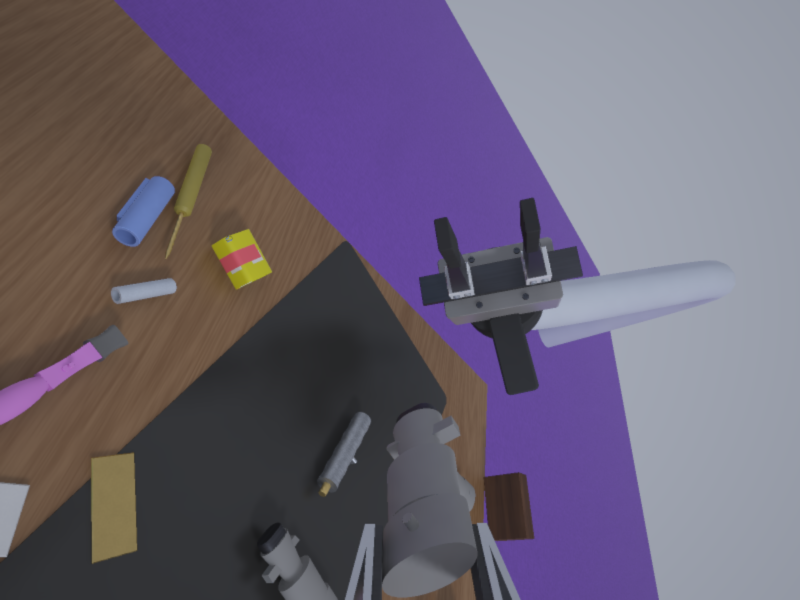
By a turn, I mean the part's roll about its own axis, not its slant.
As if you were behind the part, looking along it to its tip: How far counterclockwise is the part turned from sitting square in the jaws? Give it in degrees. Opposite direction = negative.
31.9
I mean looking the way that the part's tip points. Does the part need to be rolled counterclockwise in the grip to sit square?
No
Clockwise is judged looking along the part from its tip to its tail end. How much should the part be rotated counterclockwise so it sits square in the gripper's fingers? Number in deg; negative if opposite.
31.9
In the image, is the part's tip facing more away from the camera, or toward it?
Away
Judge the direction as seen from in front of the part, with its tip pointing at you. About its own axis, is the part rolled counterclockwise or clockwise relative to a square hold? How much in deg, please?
31.9 deg clockwise
